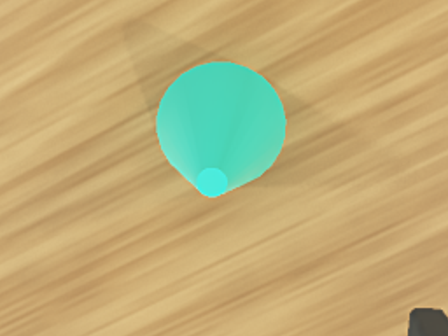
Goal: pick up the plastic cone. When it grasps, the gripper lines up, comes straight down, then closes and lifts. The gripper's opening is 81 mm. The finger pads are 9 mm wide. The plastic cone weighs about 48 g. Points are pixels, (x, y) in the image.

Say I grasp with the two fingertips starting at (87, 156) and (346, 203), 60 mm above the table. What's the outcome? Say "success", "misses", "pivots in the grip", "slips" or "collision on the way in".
success
